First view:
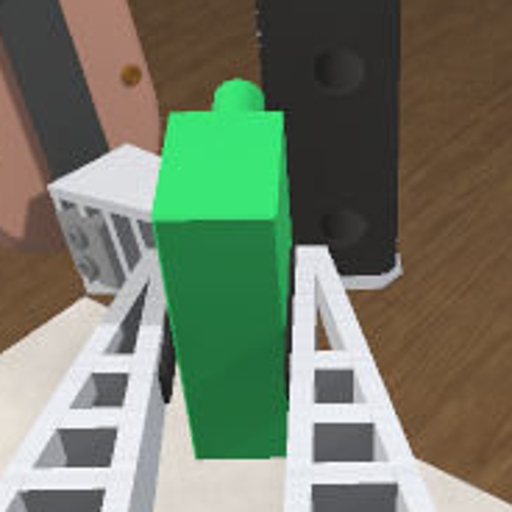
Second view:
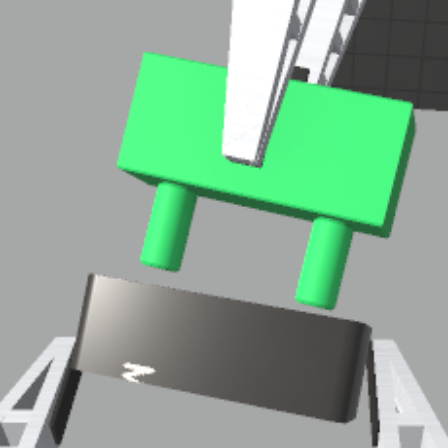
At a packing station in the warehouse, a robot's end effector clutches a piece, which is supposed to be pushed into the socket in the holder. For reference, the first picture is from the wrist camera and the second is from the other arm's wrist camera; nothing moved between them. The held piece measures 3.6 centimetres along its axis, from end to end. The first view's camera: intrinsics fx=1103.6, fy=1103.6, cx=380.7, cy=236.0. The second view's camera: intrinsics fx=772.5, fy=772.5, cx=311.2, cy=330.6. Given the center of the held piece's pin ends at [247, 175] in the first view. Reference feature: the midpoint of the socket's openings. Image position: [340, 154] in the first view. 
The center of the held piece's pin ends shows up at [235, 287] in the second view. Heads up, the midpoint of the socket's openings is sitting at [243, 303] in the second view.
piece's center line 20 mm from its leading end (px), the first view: [239, 265]
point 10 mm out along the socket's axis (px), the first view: [342, 192]
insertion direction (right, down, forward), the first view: [-0.06, -0.64, 0.77]
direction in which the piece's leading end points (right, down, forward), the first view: [-0.03, -0.68, 0.73]
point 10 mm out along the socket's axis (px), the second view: [252, 254]
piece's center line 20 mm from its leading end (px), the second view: [261, 178]
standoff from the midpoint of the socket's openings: 2.1 mm
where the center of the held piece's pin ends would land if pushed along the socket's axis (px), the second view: [233, 298]
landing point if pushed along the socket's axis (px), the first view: [247, 167]
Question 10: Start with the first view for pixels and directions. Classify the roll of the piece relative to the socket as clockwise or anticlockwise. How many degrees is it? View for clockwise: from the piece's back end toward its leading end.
0°
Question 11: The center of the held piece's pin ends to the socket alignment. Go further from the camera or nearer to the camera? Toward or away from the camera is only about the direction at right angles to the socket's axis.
nearer
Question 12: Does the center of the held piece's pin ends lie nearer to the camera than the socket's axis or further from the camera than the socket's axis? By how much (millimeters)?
2.7 mm further
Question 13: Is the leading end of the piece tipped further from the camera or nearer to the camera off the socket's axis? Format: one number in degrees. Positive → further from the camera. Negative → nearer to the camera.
-4
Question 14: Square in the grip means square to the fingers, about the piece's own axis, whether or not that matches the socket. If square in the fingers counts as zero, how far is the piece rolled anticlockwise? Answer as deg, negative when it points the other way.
0
